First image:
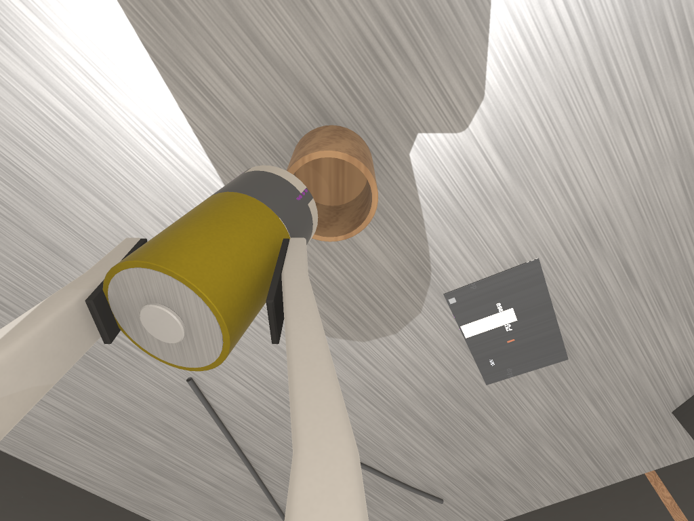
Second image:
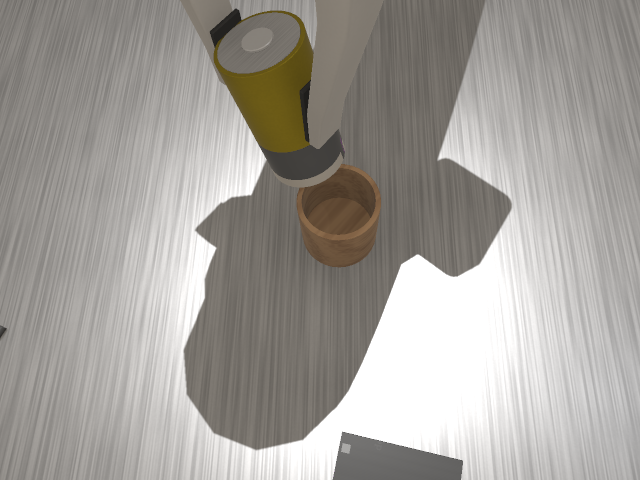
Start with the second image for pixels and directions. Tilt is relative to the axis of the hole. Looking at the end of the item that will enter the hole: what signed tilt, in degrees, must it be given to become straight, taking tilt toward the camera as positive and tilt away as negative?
-10°
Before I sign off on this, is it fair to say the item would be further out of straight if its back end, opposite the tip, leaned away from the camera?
Yes
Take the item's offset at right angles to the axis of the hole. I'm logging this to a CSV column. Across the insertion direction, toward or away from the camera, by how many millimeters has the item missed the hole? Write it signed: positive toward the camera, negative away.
-15
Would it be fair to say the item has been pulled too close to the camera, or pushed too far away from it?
pushed
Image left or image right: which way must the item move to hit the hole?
Image right
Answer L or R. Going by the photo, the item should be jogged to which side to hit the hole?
R
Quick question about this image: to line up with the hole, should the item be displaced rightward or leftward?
It should be displaced rightward.
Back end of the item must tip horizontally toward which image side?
Right
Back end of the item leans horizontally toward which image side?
Left
